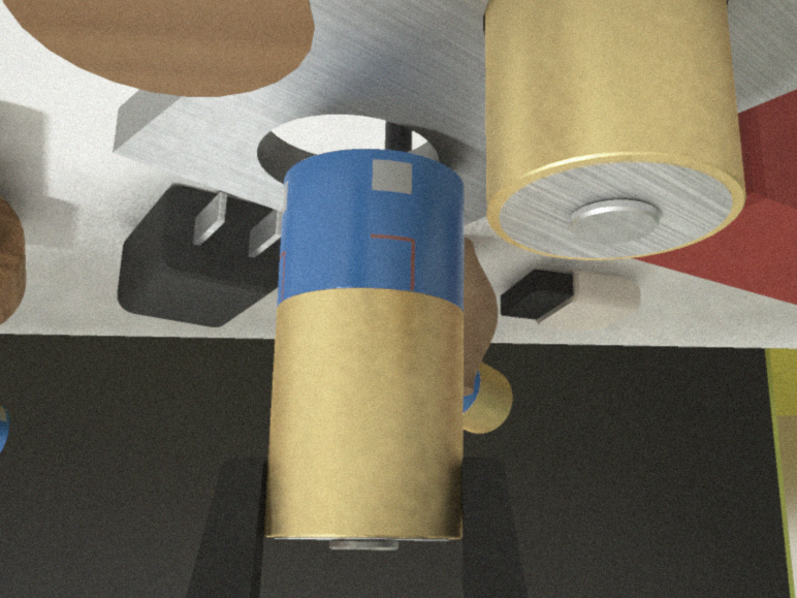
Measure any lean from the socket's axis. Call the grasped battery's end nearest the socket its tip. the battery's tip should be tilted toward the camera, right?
no

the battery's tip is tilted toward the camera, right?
yes

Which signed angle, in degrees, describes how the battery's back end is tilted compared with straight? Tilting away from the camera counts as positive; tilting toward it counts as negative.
+3°

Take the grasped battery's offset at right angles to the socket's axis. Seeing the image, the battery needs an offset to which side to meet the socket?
The left

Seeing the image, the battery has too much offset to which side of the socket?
The right
